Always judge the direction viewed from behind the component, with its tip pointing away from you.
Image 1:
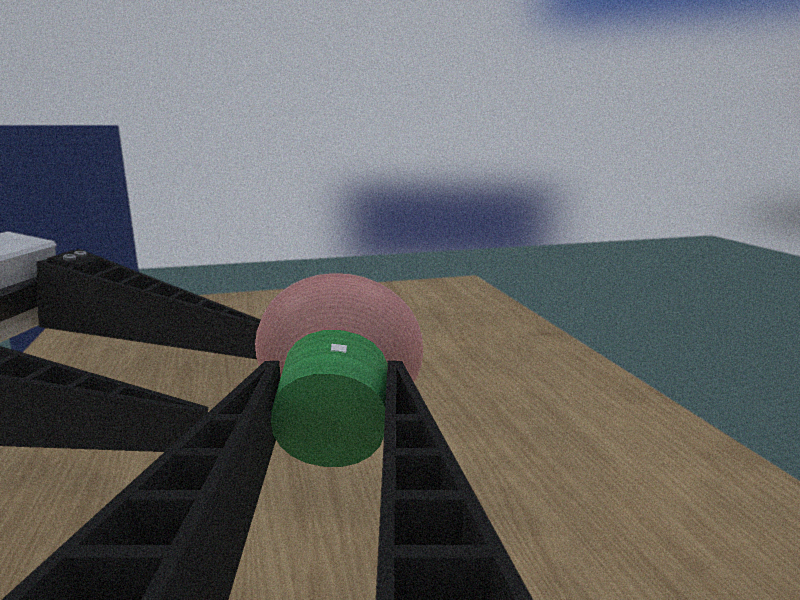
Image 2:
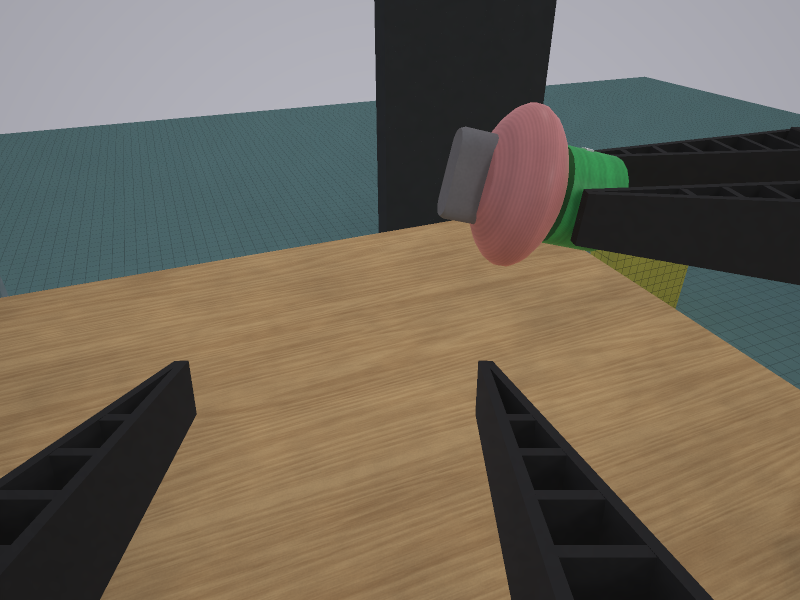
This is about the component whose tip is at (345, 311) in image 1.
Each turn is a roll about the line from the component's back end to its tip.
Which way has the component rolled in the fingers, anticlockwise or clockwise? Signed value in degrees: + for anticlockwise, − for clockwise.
-9
